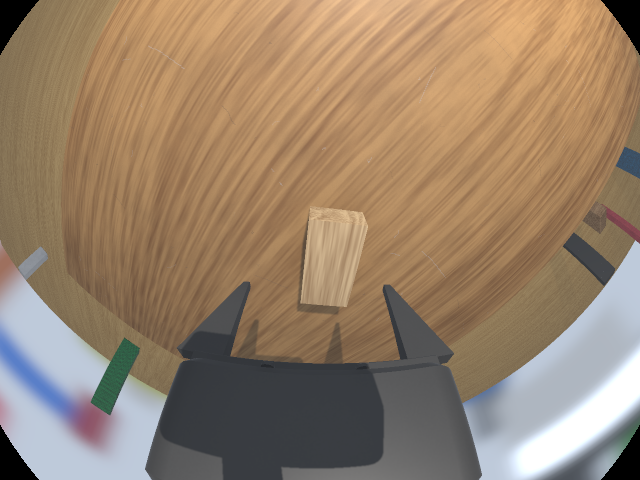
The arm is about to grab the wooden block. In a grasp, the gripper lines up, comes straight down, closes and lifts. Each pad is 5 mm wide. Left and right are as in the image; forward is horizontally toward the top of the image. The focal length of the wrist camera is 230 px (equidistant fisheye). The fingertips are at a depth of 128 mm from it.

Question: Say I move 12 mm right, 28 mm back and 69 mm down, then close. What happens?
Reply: It's held firmly, and lifts cleanly.

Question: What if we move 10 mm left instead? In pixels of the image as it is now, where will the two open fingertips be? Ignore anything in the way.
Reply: (234, 283) and (366, 287)

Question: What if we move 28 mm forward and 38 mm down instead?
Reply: (258, 212) and (376, 215)

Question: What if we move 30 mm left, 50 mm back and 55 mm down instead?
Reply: (242, 284) and (327, 287)
